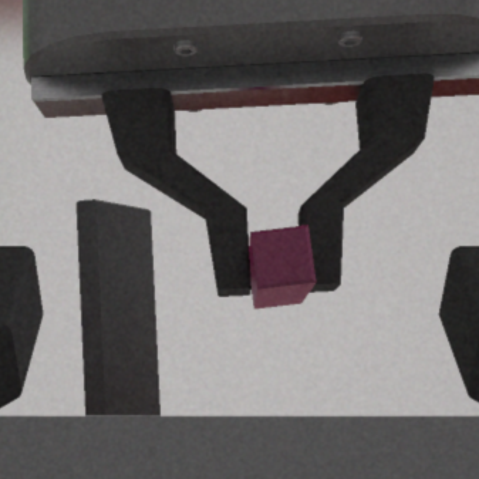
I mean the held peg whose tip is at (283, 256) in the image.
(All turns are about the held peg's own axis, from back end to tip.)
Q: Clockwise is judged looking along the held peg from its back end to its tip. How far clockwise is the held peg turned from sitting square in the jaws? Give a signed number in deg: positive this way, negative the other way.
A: 4
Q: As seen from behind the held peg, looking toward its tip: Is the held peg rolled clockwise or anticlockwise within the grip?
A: Clockwise
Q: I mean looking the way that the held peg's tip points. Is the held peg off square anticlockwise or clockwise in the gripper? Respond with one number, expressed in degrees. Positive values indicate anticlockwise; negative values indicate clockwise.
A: -4
